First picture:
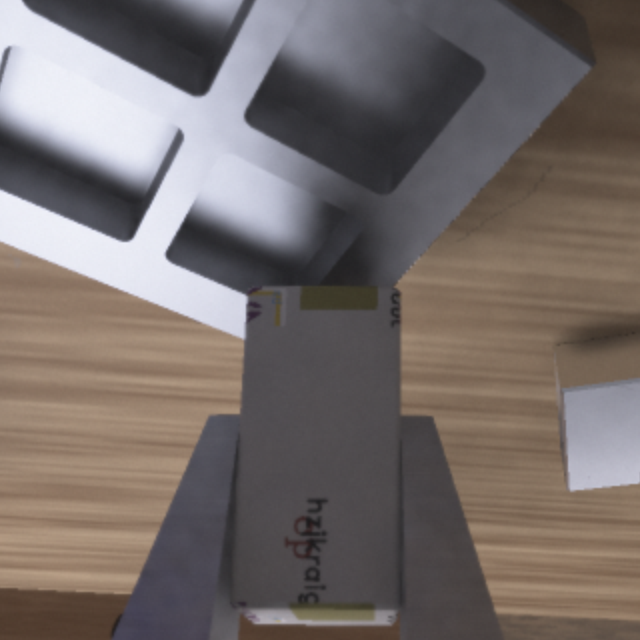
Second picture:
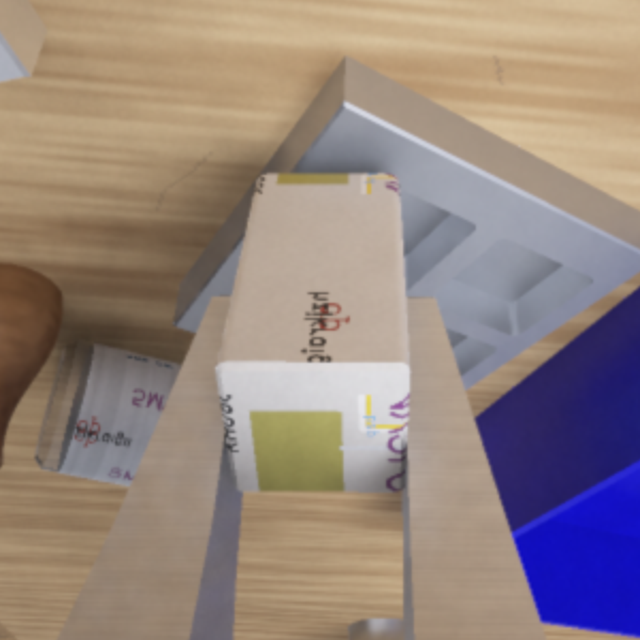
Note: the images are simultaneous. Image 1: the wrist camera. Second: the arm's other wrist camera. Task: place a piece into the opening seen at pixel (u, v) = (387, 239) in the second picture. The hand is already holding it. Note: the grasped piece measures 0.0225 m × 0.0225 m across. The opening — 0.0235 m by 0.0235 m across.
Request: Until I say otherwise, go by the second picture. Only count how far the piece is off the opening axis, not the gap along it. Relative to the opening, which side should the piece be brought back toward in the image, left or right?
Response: Right
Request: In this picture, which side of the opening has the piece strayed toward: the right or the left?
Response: It has strayed toward the left.
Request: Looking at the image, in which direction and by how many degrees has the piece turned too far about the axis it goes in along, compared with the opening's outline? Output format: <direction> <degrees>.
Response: counterclockwise 32
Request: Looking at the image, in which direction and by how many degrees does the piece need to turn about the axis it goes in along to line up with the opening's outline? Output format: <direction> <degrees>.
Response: clockwise 32
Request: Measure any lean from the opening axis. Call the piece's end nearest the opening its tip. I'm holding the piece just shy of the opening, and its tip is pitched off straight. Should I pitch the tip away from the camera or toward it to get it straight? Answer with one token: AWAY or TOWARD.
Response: TOWARD
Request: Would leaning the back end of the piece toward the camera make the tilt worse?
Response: Yes
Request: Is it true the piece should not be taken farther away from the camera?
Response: No
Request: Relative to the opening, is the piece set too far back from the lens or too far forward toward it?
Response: Too far forward toward the lens, 9.3 mm.
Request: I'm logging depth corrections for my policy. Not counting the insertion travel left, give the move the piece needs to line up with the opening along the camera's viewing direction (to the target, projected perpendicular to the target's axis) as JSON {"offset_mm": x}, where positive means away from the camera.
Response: {"offset_mm": 9.3}
